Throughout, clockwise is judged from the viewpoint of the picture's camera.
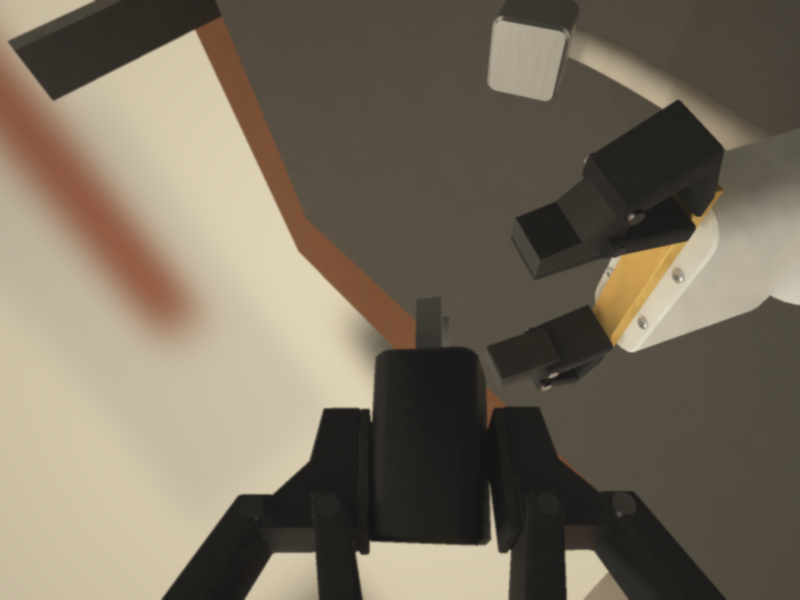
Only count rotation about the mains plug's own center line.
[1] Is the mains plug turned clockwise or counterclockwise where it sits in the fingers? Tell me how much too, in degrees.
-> counterclockwise, 14°
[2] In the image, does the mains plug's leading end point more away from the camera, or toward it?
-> away
